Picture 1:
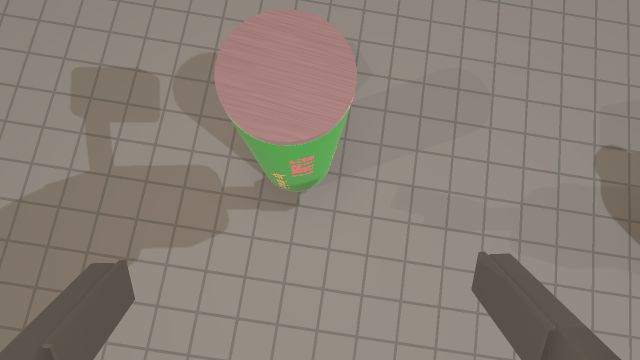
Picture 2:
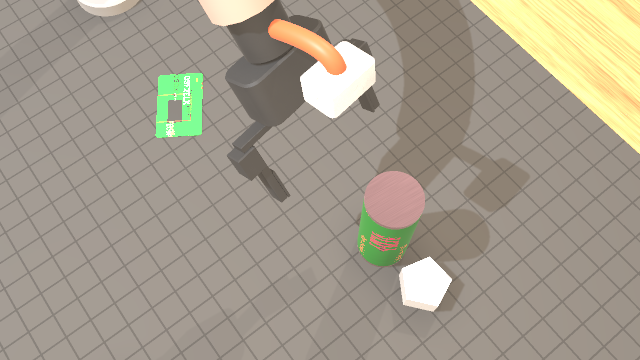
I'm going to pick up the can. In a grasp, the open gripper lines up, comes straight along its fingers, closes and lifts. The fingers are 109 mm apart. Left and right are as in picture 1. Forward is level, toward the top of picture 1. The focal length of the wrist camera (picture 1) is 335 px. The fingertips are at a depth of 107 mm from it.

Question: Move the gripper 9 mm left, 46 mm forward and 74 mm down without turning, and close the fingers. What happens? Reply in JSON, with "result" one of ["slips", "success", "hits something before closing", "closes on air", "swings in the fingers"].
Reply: {"result": "slips"}
